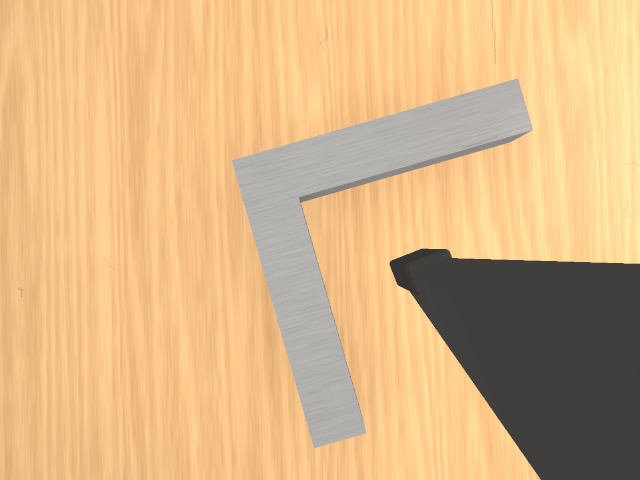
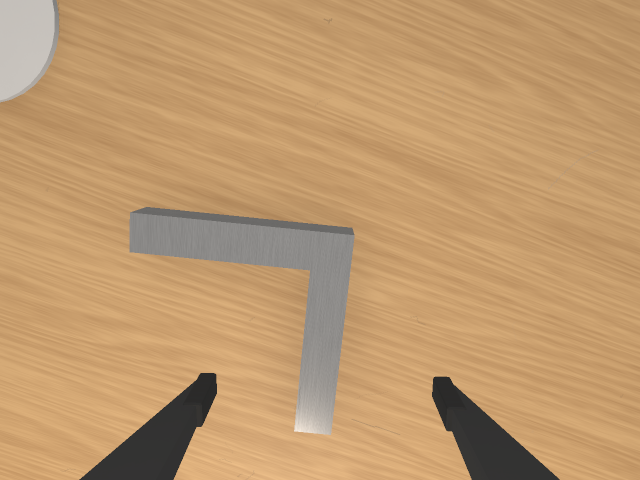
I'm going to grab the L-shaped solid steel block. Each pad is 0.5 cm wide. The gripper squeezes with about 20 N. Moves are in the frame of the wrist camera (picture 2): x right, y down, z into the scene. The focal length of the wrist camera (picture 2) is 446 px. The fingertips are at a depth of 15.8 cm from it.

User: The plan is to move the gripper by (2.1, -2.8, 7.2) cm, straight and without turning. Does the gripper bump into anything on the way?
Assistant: No

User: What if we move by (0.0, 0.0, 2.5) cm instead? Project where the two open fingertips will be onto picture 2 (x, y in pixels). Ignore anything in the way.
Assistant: (231, 363) and (416, 366)

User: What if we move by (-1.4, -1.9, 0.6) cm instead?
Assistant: (182, 326) and (389, 329)
